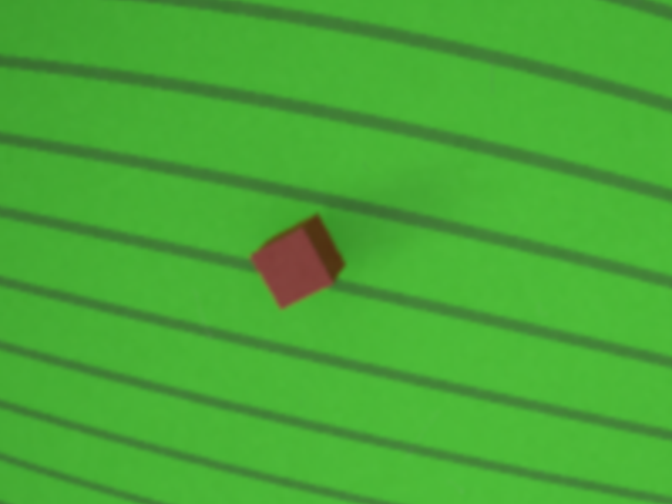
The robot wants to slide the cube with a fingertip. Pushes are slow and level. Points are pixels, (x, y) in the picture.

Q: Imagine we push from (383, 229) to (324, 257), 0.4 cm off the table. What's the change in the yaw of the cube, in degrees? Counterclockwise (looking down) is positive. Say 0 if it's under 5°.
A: -27
